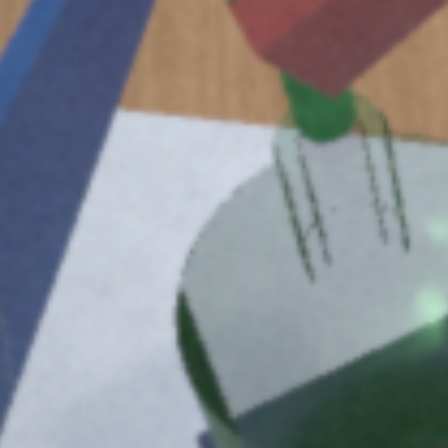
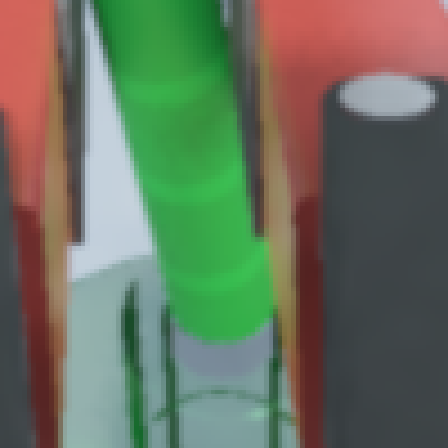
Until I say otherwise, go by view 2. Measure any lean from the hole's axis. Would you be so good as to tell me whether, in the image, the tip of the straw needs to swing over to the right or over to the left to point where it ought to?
It needs to swing 6° over to the left.
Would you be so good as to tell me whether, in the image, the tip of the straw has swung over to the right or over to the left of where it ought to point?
It has swung 6° over to the right.
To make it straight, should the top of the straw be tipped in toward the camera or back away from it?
It should be tipped 3 degrees in toward the camera.
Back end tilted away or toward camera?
away
